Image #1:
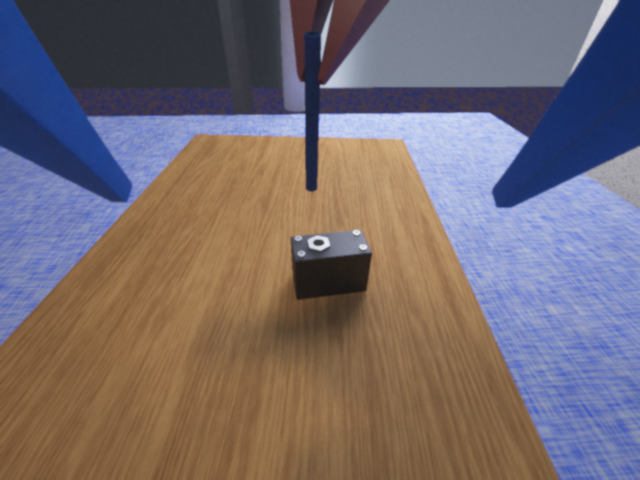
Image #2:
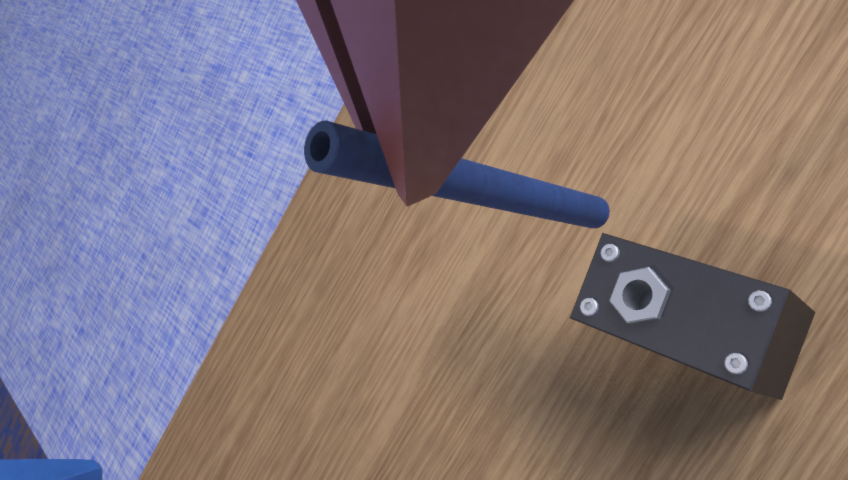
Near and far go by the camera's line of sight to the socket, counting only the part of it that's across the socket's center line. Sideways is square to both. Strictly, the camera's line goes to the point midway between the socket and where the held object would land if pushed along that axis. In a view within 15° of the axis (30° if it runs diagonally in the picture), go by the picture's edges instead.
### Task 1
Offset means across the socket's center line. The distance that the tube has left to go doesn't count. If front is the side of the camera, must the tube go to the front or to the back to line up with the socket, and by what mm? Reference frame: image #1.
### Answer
To the front, 14 mm.

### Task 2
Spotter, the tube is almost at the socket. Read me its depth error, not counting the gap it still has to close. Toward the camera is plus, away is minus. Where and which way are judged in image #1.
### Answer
-14 mm

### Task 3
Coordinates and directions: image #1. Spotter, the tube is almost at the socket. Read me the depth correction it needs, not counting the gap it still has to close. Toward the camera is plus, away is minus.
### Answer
+14 mm

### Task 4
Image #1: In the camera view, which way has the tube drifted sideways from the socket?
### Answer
To the left

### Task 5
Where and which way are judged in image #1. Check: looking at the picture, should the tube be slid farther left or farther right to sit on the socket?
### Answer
Farther right

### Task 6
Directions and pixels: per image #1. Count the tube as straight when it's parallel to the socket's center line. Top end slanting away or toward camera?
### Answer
toward

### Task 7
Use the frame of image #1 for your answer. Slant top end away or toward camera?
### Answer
away

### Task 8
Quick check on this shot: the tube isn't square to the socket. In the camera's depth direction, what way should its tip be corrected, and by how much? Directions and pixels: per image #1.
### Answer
Toward the camera, 9°
